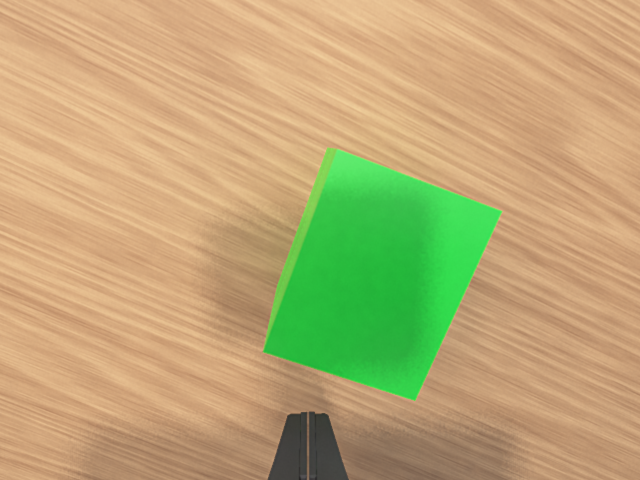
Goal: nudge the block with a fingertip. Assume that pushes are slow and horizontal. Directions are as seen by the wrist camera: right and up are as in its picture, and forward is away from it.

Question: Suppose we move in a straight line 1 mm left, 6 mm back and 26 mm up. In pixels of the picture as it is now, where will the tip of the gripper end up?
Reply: (303, 311)

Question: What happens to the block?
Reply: It slides, and turns clockwise by about 15° (seen from above).
